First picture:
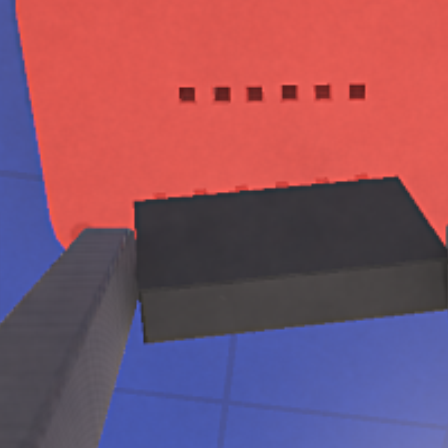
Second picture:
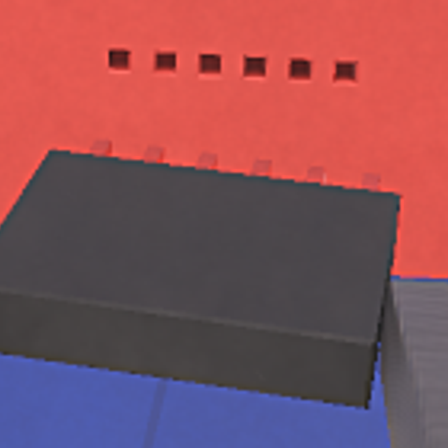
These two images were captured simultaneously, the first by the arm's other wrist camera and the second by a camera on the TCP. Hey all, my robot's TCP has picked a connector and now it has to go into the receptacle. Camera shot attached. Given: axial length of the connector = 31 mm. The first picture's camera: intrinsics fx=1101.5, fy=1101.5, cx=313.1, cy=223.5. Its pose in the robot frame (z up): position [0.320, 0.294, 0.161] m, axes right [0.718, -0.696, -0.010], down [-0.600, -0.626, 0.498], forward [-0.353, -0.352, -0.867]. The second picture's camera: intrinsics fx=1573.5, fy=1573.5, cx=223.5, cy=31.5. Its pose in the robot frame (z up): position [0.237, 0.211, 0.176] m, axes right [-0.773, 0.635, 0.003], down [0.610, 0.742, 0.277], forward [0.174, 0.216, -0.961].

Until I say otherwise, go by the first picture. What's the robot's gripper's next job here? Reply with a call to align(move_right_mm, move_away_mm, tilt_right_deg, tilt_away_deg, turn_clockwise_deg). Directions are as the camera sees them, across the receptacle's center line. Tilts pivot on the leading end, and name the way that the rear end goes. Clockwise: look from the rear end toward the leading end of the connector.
align(0.0, 0.0, -9, 8, 0)
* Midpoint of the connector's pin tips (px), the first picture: (261, 189)
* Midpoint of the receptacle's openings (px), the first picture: (271, 93)
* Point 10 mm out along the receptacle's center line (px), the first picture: (268, 121)
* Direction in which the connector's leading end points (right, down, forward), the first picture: [-0.17, -0.39, 0.91]
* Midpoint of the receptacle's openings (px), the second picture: (233, 66)
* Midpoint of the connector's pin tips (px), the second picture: (235, 163)
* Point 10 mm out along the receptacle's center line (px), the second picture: (234, 95)
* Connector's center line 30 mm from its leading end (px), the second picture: (166, 338)
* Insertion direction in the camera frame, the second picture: [0.00, -0.28, 0.96]
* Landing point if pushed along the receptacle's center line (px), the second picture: (233, 66)
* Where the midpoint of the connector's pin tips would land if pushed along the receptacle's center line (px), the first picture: (271, 93)
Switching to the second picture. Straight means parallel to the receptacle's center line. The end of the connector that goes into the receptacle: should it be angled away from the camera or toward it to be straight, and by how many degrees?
Away from the camera, 5.5°
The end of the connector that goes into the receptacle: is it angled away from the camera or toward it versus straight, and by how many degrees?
Toward the camera, 5.5°
